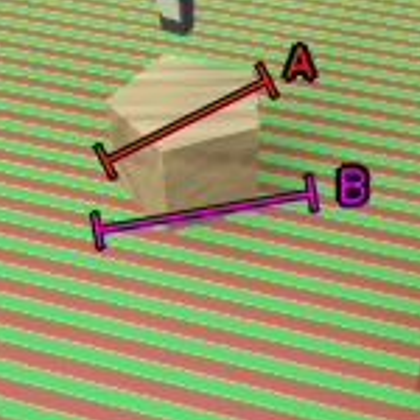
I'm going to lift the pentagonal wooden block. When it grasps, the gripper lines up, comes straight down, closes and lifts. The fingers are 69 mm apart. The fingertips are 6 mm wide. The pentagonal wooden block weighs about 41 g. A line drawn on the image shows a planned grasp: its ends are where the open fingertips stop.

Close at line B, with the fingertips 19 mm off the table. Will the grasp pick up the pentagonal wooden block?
No.
